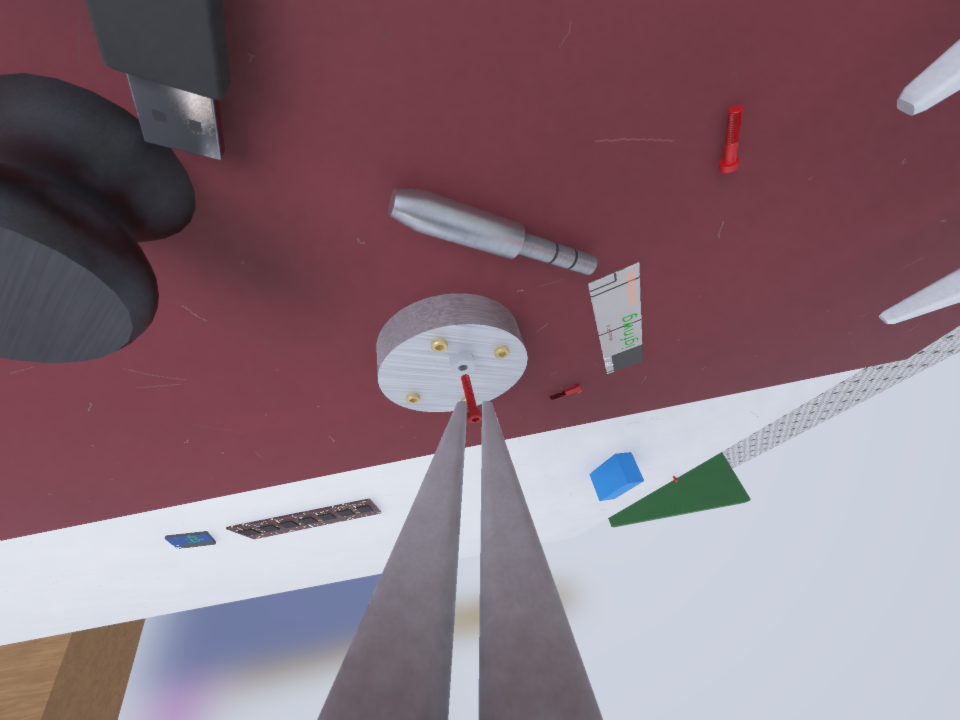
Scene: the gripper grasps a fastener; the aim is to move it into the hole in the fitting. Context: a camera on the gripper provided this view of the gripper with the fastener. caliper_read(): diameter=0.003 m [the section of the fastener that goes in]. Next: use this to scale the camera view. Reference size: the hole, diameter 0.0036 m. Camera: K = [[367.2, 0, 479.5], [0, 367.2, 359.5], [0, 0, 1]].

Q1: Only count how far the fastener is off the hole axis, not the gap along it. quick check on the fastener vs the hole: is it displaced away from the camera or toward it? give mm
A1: toward the camera, 3.8 mm

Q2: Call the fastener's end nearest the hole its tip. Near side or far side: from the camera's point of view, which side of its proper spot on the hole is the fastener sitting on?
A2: Near side
